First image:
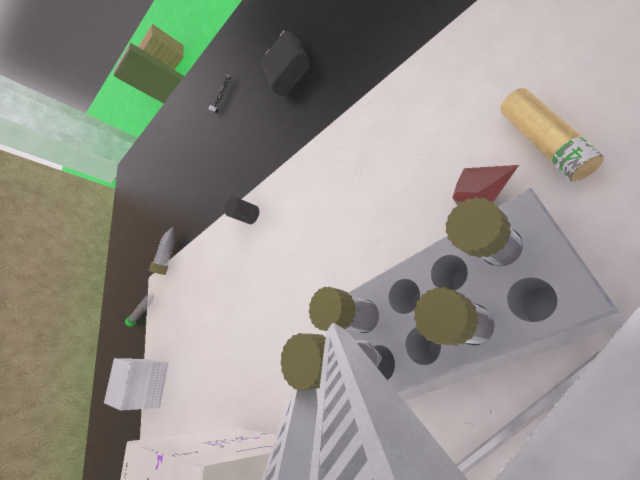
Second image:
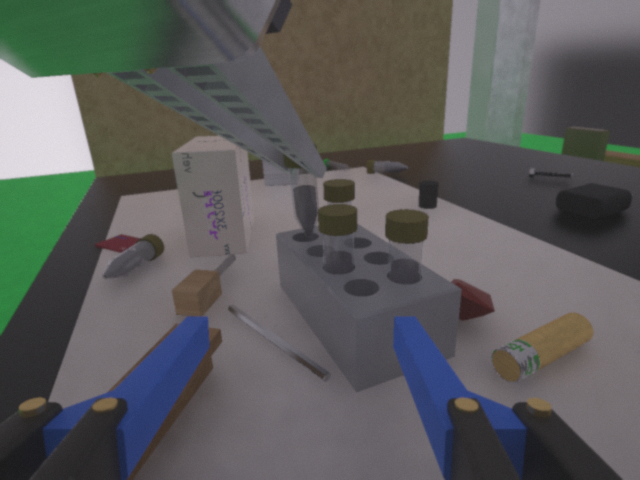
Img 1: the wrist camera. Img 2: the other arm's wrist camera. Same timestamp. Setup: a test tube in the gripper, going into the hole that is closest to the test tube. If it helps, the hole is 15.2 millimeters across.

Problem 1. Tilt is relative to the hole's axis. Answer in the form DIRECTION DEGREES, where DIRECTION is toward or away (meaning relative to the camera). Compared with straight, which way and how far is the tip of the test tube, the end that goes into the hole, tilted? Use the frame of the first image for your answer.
away 3.1
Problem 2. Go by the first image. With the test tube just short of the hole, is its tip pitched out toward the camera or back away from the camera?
Back away from the camera
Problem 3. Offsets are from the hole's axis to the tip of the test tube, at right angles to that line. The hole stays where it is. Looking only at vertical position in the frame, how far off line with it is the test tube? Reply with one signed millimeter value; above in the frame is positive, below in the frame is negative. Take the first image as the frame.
+2.2 mm
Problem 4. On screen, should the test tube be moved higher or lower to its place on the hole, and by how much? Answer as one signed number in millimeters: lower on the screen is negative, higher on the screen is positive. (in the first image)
-2.2 mm
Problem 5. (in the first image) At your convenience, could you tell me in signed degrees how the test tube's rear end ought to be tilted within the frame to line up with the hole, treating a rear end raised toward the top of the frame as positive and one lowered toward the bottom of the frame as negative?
+2.9°
